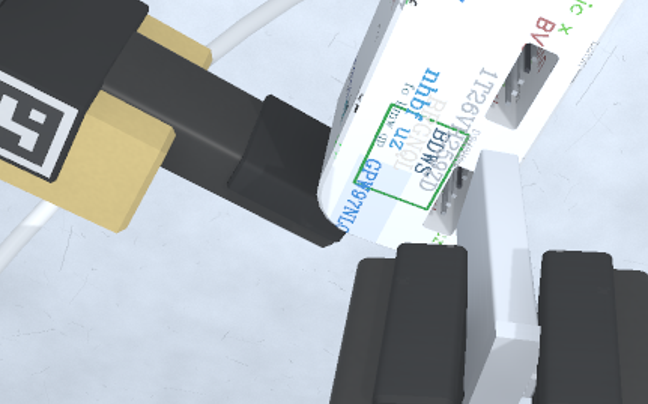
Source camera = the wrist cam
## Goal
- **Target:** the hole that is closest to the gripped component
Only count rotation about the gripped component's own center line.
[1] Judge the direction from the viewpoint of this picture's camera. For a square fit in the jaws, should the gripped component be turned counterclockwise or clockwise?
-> Counterclockwise
